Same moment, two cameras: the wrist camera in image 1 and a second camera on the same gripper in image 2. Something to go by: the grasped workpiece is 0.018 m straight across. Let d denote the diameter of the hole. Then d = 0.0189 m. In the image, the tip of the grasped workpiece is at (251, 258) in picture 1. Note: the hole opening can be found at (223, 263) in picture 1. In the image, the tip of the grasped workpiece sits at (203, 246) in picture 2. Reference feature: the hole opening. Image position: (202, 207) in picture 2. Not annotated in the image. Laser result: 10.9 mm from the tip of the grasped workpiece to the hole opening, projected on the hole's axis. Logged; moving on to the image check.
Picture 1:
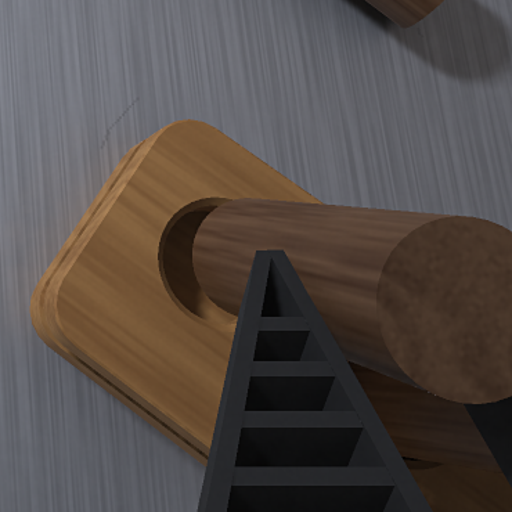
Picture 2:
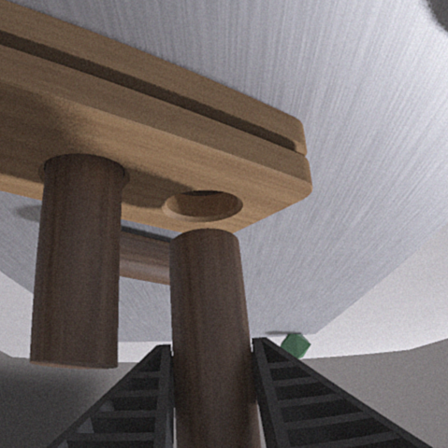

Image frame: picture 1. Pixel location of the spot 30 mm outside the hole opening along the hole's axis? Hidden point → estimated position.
(311, 243)
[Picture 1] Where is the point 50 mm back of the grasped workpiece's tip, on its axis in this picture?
(446, 303)
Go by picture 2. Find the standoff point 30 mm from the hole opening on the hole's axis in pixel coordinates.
(206, 321)
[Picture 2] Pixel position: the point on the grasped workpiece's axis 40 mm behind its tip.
(215, 404)
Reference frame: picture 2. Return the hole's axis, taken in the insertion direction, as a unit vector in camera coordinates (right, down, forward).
[-0.02, -0.91, 0.42]
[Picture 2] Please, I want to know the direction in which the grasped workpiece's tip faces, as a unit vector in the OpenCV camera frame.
[-0.05, -0.81, 0.58]
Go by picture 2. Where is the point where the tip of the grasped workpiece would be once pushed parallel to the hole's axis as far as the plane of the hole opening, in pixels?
(202, 207)
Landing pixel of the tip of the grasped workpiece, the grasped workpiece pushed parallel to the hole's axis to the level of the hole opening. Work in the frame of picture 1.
(223, 264)
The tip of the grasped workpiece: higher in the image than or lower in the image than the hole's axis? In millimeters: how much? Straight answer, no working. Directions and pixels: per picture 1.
0 mm
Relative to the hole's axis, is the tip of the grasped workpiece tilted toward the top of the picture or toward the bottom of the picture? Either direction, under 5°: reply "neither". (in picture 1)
Up
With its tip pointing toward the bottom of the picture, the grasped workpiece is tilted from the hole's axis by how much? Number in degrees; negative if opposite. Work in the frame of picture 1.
-10
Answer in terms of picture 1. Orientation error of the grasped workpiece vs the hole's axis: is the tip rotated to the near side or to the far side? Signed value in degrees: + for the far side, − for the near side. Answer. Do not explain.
4
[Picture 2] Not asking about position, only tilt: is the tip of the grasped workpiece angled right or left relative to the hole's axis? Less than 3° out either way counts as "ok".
ok
